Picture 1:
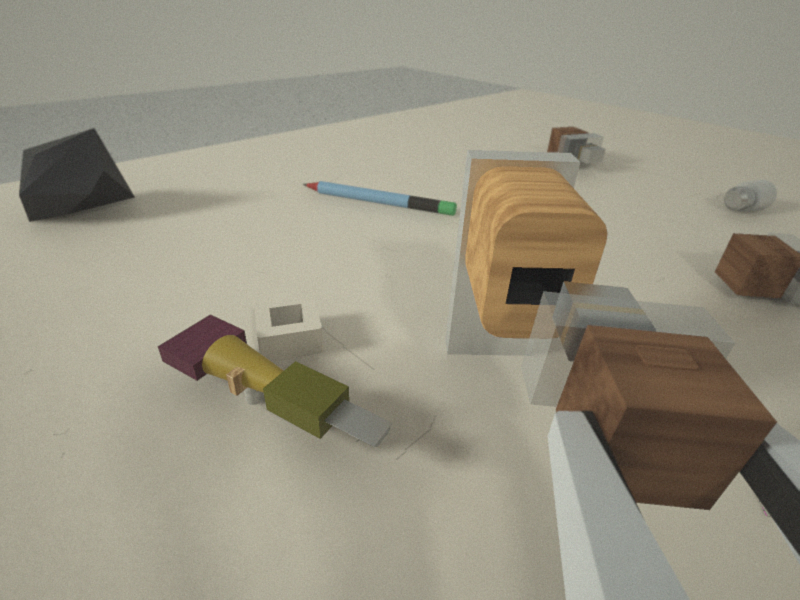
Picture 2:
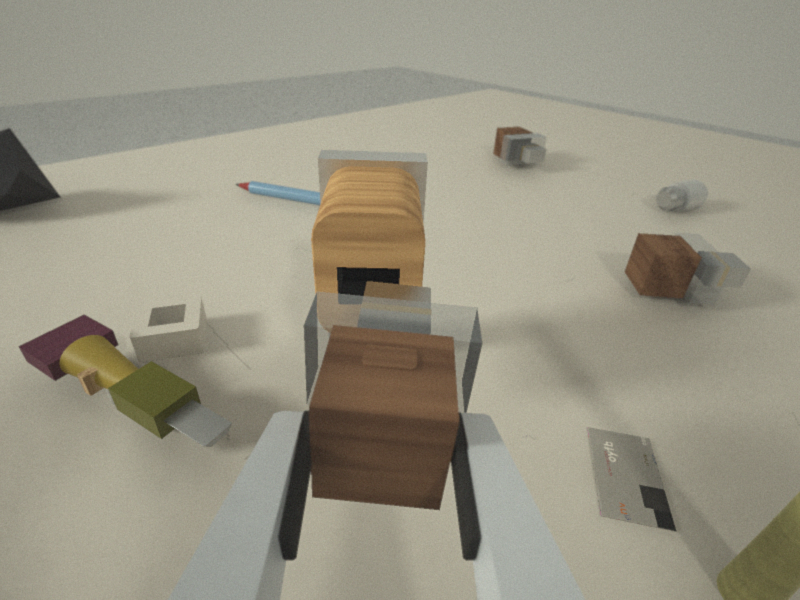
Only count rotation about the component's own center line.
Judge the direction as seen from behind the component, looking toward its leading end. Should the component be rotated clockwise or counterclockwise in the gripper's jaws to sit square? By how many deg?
Counterclockwise, 3 degrees
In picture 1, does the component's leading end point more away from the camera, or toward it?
Away
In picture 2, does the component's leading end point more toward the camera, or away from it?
Away
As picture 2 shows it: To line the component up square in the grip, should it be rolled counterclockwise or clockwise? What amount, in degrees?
Counterclockwise, 3 degrees
